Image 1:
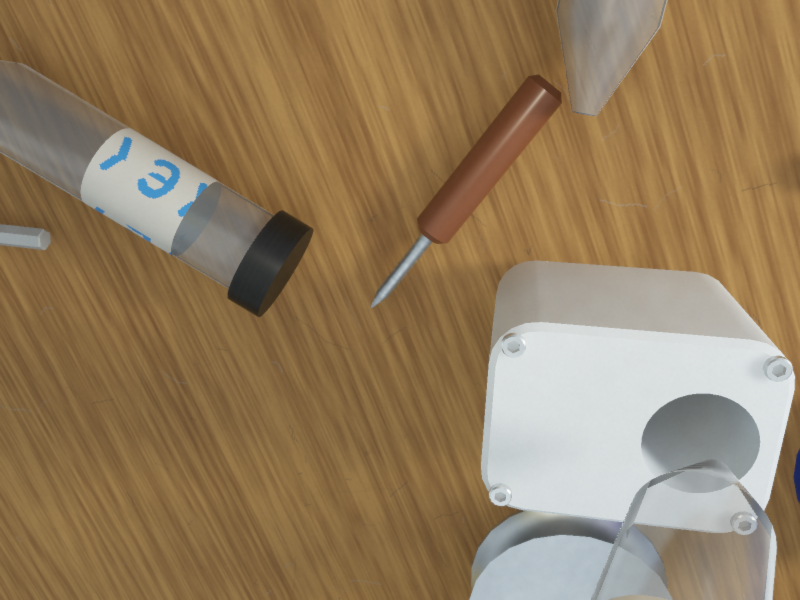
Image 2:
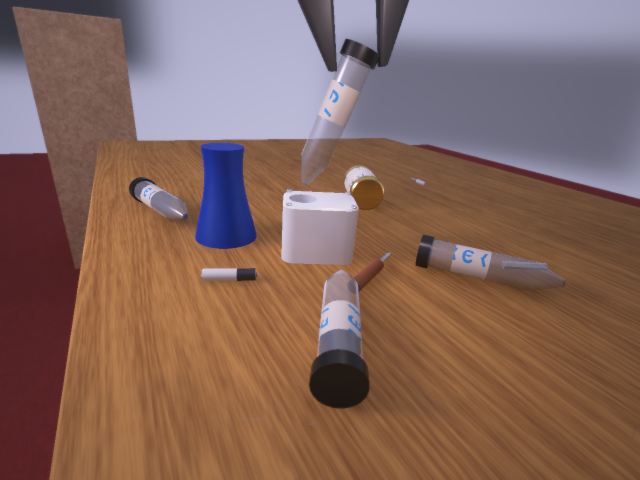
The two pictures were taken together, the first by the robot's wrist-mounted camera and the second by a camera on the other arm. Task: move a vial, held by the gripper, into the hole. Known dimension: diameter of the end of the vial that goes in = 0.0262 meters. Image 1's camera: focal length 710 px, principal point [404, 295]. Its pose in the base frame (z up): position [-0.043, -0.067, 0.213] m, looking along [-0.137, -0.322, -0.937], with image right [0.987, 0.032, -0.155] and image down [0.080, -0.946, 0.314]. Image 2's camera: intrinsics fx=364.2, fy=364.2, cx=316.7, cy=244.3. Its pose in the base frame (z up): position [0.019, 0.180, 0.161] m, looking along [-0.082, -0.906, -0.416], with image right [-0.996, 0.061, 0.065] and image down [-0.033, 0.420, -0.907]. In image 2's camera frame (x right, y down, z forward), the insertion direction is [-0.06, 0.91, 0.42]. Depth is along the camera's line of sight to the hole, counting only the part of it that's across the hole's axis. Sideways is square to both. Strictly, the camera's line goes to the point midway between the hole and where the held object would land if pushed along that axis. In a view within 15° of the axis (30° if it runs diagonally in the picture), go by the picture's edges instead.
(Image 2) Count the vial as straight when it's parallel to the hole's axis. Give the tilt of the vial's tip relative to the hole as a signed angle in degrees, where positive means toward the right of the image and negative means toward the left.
-20°
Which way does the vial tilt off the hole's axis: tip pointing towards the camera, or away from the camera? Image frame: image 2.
Towards
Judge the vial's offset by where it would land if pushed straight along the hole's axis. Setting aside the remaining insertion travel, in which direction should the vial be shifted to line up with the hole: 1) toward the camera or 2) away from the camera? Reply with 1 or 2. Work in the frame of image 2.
2
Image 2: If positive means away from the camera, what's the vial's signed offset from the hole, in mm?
-1.5 mm
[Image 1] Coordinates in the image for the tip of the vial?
[714, 472]
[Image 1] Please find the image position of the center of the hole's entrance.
[699, 444]
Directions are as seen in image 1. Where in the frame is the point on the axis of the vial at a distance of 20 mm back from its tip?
[701, 523]
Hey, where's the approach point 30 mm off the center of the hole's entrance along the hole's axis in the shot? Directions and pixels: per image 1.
[735, 521]
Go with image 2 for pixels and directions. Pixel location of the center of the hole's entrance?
[303, 198]
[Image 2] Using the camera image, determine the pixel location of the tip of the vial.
[304, 183]
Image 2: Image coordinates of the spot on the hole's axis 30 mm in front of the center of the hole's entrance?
[304, 166]
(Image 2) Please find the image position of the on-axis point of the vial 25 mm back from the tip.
[315, 158]
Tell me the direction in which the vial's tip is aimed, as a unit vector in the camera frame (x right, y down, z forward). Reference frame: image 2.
[-0.40, 0.85, 0.35]
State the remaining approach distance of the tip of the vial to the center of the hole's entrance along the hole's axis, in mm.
14.8 mm
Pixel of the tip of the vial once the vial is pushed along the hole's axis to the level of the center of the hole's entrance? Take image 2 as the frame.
[303, 198]
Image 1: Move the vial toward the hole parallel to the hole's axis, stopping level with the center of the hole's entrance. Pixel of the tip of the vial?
[698, 438]
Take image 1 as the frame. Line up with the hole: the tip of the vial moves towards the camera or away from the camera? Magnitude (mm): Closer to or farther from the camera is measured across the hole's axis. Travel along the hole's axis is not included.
1.6 mm away
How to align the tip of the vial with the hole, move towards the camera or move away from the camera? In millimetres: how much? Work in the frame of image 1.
1.6 mm away
